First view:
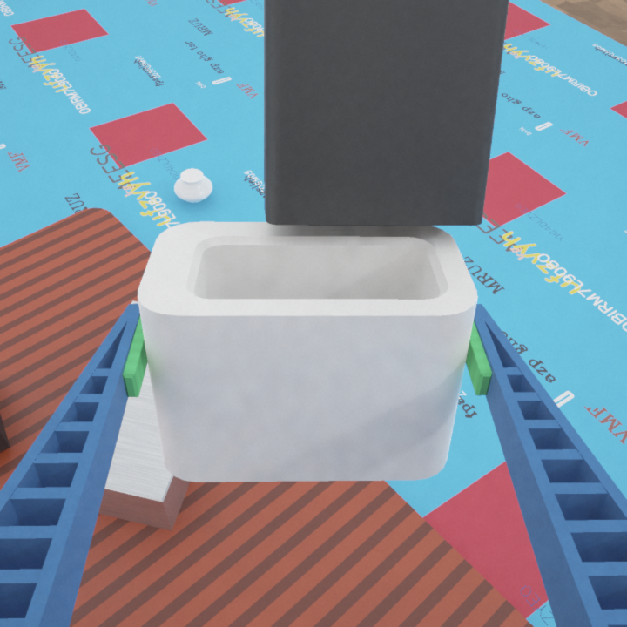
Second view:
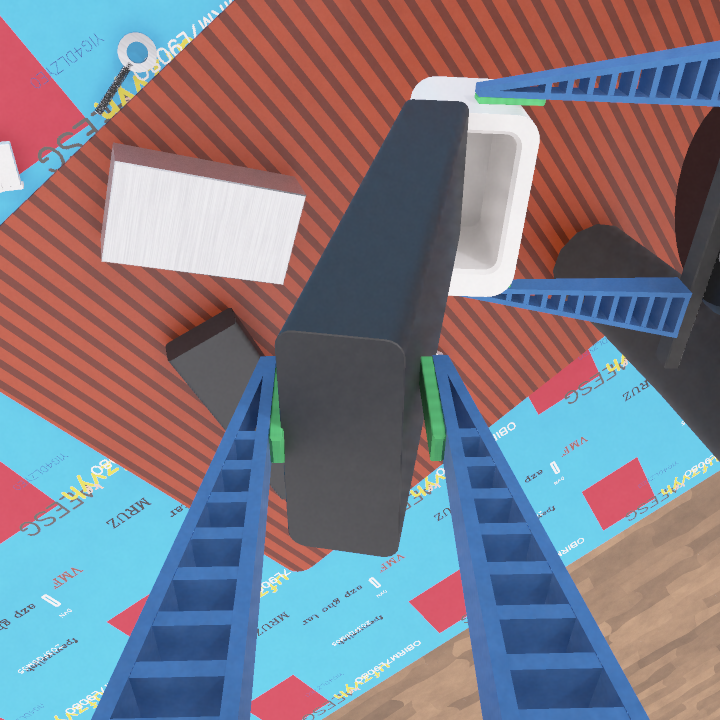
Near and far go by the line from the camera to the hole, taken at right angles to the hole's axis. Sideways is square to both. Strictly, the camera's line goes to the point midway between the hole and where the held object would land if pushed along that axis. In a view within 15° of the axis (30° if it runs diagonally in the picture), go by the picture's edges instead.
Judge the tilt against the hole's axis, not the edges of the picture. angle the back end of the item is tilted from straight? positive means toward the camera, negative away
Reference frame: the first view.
-13°
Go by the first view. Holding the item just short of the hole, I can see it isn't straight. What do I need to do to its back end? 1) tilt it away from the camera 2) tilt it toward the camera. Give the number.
2
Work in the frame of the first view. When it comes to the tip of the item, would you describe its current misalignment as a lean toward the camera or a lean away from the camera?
Toward
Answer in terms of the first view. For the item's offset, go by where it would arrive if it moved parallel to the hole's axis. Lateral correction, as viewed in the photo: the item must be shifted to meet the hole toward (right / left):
Left
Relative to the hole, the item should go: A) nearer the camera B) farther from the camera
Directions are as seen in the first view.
A
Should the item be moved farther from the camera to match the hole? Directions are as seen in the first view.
No
